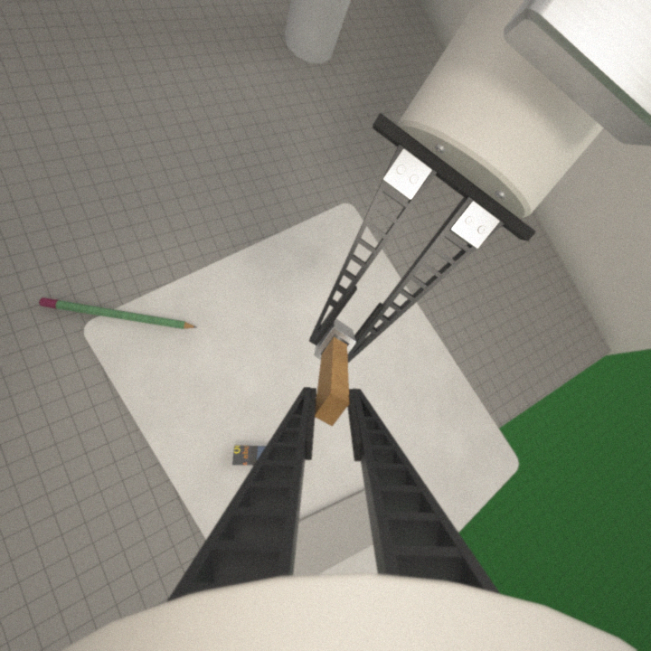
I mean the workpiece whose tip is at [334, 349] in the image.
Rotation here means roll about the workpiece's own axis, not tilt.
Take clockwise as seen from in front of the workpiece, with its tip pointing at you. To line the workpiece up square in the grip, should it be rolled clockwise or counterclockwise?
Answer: Clockwise
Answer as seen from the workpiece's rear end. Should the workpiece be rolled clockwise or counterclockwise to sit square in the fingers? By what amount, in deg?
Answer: 30° counterclockwise
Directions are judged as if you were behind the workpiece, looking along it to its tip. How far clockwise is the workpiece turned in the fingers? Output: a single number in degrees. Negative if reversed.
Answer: 30
